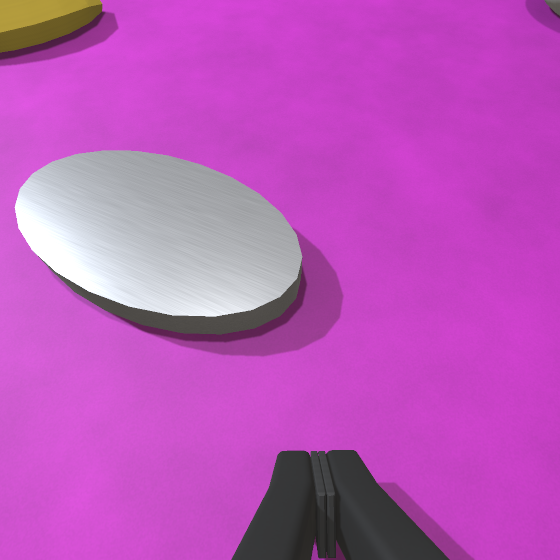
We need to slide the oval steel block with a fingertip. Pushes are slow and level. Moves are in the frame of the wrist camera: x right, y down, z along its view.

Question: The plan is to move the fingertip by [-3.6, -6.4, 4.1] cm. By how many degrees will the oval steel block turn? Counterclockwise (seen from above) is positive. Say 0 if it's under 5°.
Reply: 7
